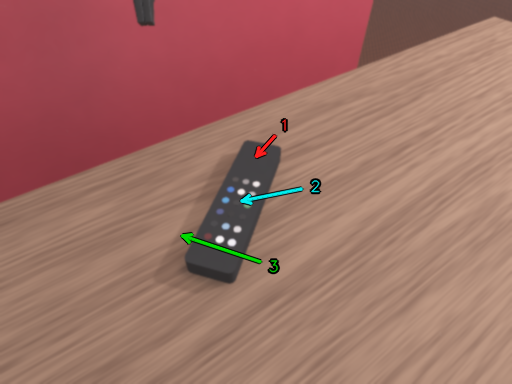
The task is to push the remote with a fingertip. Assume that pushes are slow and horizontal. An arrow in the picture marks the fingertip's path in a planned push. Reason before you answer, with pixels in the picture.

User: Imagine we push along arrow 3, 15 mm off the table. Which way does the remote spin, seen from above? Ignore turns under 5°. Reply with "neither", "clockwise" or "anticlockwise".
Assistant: Center of mass: [240, 200]
Path: [259, 261] to [182, 235]
Looking along the push, its line passes 66 mm left of the center of mass.
Pushing on the left turns it clockwise.
Answer: clockwise
